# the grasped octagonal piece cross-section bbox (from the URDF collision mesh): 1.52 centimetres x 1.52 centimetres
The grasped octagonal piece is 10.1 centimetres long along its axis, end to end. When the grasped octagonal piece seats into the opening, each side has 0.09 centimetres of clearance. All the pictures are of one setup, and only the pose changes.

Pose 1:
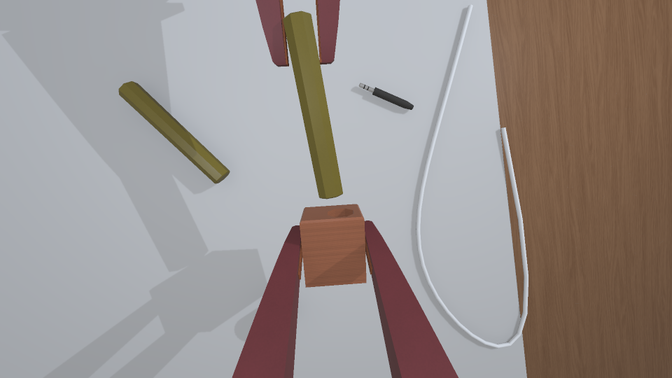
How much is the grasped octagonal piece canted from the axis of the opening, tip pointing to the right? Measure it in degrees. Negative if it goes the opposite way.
7
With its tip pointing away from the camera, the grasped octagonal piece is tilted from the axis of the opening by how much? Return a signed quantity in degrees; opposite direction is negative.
1
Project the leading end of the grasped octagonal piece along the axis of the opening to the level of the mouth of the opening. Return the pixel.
[332, 214]

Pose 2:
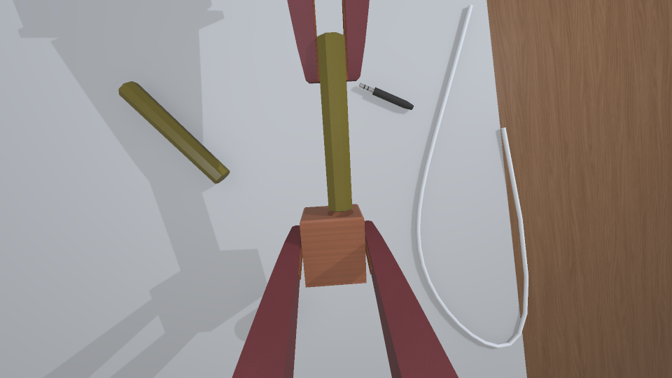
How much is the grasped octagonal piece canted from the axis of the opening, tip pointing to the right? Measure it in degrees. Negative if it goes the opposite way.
0
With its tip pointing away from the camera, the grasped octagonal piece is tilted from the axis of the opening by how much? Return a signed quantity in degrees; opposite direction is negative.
0
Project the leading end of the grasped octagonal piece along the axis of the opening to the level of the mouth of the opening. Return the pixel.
[340, 212]

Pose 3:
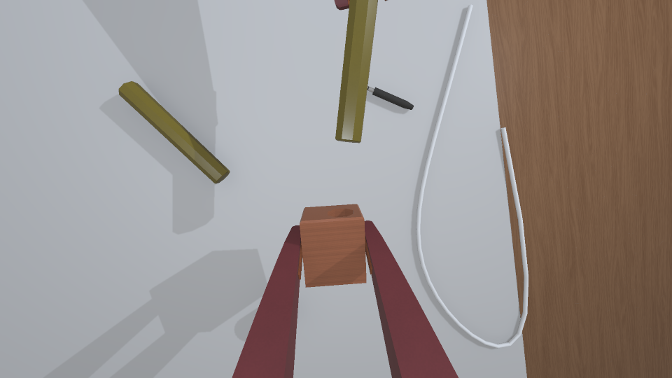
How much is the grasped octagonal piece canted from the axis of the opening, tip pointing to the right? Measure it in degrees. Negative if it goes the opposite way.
-9
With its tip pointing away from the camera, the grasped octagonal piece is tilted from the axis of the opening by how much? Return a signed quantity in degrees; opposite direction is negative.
-5
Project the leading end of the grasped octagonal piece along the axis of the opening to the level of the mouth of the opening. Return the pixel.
[351, 212]

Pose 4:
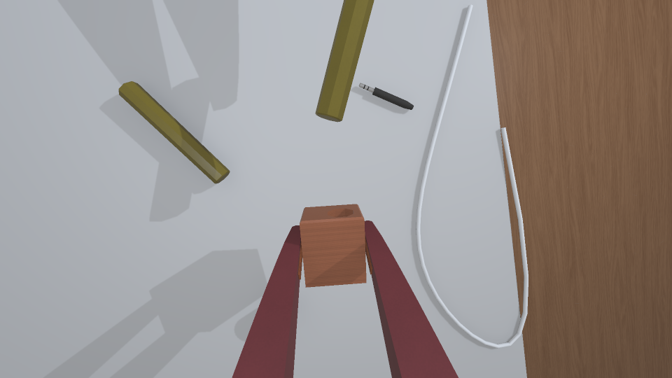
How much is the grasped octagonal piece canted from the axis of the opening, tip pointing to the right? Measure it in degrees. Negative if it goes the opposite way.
-19
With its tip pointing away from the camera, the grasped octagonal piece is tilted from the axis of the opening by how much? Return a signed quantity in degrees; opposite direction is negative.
-6
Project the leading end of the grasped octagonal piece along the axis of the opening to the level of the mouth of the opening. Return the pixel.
[334, 214]

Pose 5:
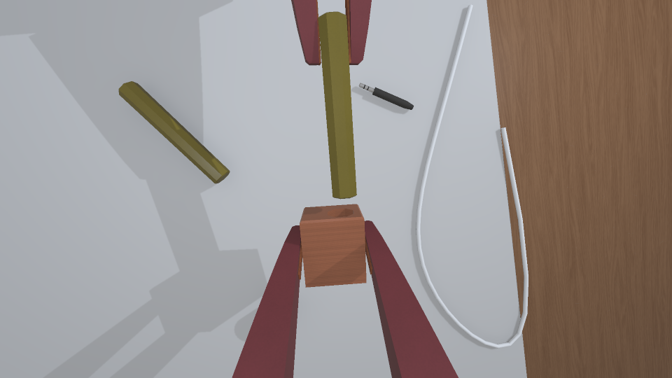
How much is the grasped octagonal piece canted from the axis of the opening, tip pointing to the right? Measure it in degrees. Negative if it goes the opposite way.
1
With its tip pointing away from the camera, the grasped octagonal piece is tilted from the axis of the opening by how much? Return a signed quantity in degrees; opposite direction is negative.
0
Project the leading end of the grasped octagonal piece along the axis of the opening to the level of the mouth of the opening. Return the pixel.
[345, 213]

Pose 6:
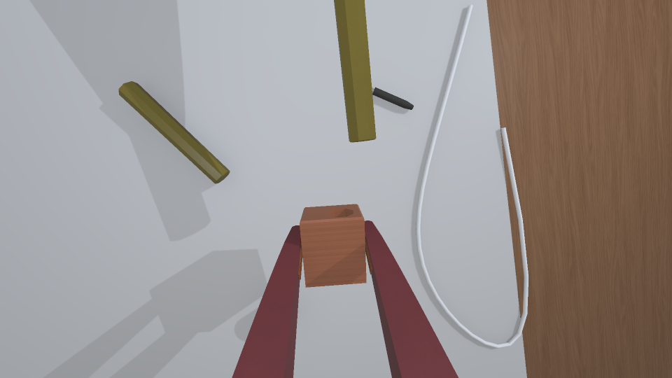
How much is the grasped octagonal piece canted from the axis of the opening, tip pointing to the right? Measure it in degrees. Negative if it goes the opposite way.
4
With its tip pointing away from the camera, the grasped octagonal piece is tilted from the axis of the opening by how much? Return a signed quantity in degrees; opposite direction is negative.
0
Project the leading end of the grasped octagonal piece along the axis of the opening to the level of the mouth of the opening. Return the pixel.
[364, 214]

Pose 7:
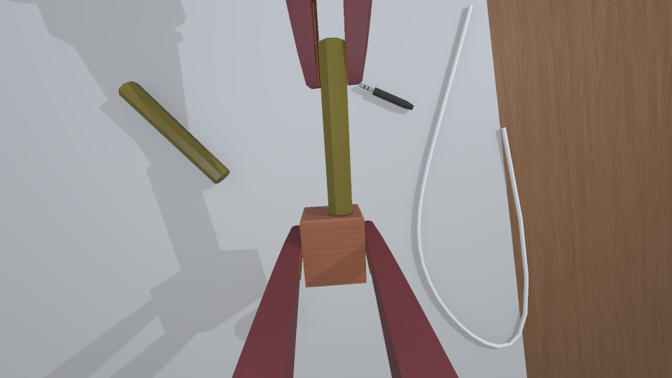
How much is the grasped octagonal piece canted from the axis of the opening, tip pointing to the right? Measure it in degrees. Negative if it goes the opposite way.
0
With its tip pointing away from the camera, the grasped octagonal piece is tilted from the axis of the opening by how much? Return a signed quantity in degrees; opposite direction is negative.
0
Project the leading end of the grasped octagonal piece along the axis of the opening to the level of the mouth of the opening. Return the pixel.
[340, 212]

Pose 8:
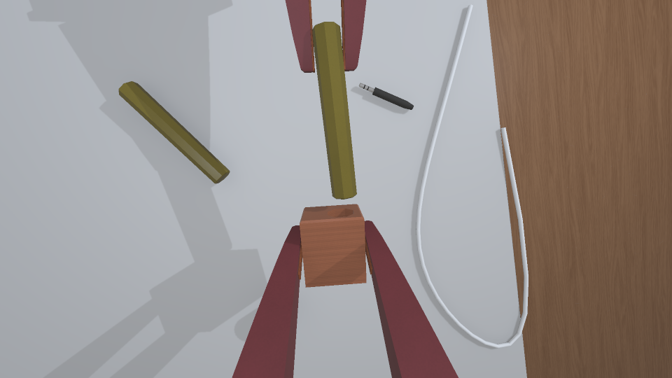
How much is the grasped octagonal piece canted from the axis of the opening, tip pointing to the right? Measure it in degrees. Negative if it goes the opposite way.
3
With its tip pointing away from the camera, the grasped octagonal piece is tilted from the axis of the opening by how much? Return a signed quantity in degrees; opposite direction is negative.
0
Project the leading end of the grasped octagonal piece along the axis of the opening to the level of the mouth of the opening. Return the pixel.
[345, 210]
